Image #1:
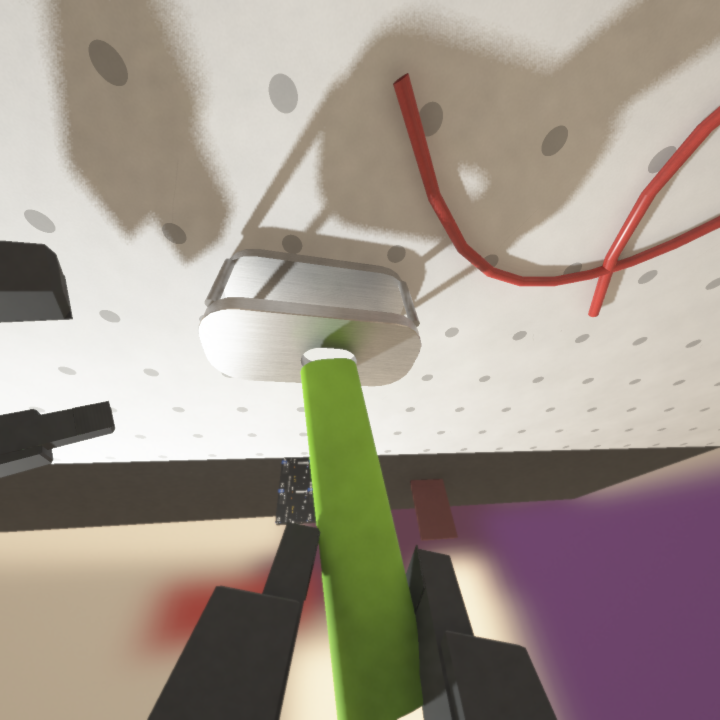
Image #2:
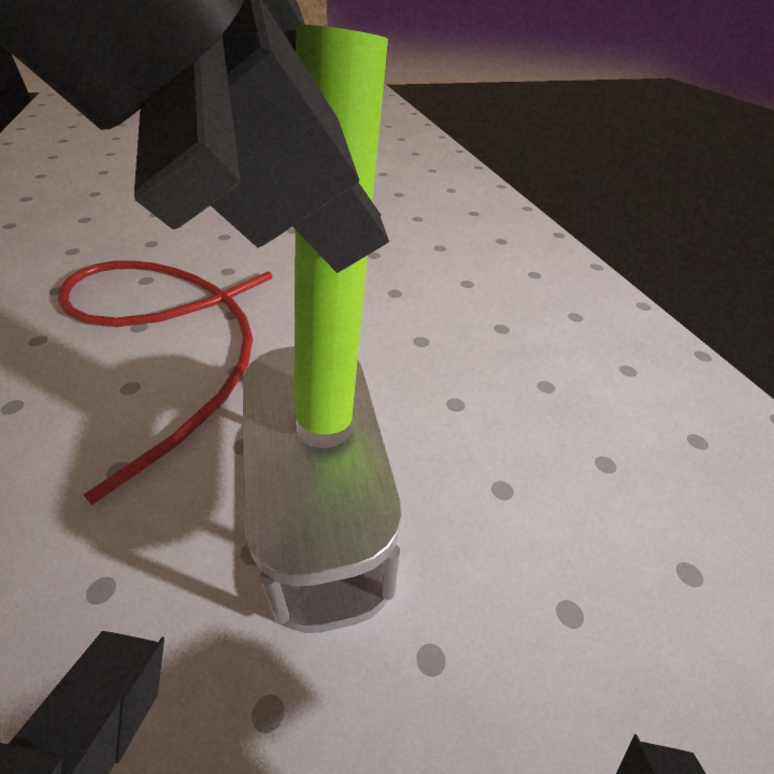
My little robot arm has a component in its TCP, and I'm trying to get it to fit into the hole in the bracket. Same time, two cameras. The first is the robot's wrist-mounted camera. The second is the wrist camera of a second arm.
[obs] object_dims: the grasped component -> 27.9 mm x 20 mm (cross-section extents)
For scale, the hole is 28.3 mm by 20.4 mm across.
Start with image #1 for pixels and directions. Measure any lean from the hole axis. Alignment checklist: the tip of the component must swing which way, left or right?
right

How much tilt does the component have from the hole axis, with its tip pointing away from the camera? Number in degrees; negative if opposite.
-8

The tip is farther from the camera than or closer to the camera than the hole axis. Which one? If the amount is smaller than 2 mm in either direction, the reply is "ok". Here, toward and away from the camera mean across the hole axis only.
ok

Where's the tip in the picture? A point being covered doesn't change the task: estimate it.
[329, 369]

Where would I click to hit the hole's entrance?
[329, 362]

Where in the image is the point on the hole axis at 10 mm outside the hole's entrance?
[329, 377]

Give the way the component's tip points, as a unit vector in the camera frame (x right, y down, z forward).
[-0.21, -0.83, 0.51]

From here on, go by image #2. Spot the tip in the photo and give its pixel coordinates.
[322, 409]

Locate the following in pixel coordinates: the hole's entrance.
[323, 418]

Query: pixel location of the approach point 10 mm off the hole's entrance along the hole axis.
[321, 400]

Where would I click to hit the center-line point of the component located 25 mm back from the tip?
[325, 351]

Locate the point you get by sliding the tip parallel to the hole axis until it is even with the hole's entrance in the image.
[323, 418]

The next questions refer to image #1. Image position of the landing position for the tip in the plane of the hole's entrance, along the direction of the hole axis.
[328, 362]

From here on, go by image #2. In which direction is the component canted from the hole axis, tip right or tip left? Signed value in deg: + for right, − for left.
-6

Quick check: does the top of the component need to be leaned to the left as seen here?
Yes.
